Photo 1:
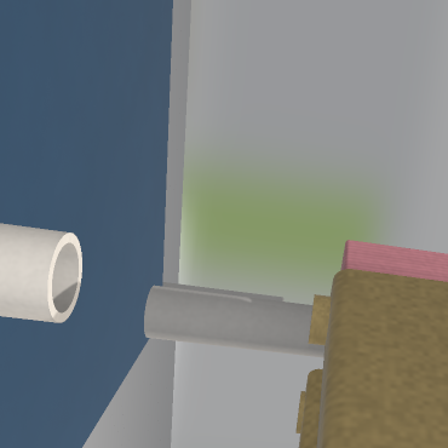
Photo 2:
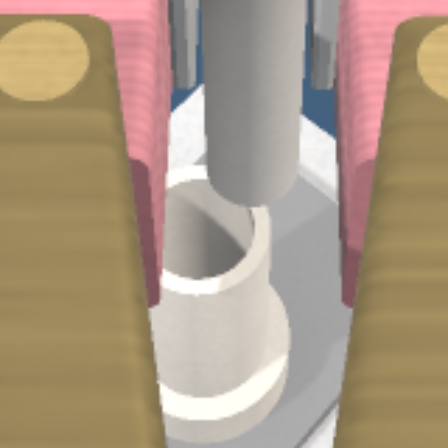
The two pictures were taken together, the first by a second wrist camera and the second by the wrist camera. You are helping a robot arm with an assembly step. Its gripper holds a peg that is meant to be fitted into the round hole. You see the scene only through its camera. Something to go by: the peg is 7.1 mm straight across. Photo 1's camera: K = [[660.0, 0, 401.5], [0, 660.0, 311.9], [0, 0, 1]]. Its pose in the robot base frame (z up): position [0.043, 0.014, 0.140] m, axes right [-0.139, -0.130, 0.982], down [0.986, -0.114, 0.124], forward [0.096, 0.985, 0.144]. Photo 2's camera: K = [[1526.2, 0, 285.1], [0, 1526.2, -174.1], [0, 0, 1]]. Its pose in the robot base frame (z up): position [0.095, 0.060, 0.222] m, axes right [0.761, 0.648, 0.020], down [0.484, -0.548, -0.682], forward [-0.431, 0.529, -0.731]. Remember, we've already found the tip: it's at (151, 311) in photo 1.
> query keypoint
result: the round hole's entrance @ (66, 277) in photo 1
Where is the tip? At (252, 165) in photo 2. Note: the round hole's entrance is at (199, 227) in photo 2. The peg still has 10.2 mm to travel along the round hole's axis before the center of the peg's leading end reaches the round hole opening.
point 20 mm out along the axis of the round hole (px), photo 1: (226, 297)
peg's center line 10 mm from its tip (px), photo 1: (227, 320)
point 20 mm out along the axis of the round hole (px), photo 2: (193, 91)
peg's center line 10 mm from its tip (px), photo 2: (252, 92)
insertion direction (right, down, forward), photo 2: [-0.02, 0.68, 0.73]
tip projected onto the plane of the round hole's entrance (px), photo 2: (251, 230)
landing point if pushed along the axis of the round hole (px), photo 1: (71, 301)
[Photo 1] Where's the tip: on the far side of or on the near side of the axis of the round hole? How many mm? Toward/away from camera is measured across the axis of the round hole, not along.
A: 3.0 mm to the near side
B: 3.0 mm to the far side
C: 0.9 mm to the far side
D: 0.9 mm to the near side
B
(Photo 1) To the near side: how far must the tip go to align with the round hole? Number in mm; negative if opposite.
3.0
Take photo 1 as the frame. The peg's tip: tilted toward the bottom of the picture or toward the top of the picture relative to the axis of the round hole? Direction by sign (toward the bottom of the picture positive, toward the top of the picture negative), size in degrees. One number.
0
